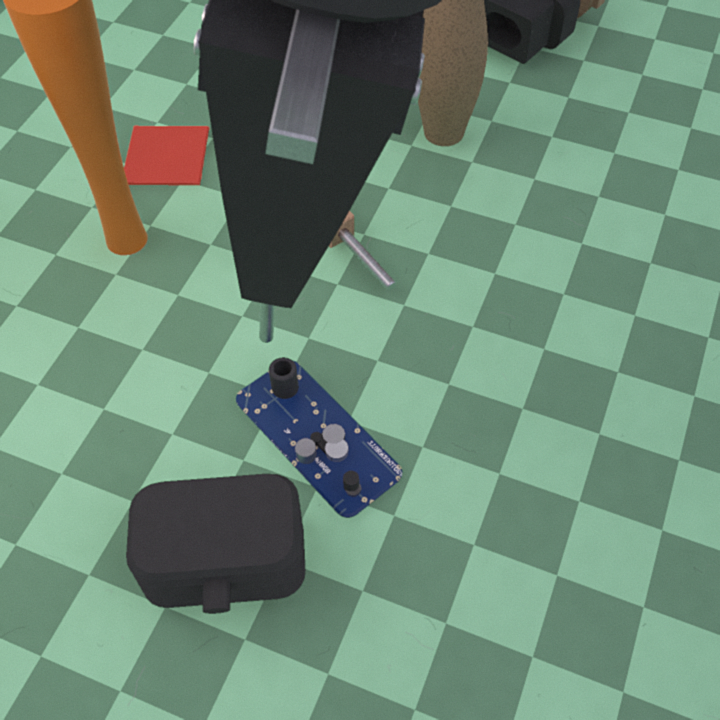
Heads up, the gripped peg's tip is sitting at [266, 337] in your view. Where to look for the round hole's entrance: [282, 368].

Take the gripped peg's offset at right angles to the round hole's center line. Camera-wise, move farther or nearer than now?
Nearer
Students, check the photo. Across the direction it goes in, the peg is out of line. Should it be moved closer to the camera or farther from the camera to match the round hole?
Closer
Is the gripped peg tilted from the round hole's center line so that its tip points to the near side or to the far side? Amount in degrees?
1.6 degrees to the far side
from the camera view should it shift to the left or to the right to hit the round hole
to the right
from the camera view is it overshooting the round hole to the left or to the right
to the left
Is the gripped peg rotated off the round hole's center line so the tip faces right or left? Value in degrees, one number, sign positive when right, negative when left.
-6.4
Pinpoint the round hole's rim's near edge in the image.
[283, 375]
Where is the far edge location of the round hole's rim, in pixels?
[281, 360]
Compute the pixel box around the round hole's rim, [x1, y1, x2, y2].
[272, 360, 291, 376]
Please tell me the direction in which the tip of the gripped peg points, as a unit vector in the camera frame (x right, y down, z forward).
[-0.11, 0.55, 0.83]
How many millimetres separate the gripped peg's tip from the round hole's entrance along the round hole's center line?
18.2 mm
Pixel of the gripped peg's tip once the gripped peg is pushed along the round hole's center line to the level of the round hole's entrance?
[271, 367]
